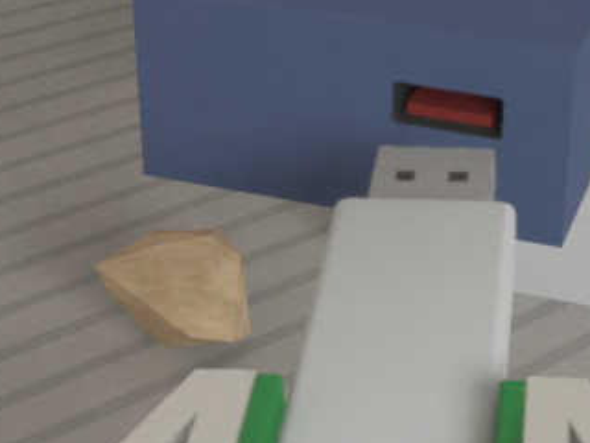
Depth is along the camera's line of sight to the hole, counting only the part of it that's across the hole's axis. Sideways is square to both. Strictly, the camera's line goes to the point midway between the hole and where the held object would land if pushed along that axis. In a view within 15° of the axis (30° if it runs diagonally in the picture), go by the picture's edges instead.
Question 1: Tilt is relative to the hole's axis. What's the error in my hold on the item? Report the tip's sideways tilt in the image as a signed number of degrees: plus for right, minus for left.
-12.6°
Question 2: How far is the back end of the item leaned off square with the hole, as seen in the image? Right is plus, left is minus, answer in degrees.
12.6°
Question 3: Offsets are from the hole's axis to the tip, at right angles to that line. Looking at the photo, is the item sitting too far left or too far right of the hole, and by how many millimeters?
Too far right, 2.3 mm
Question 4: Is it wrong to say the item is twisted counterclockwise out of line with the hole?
No
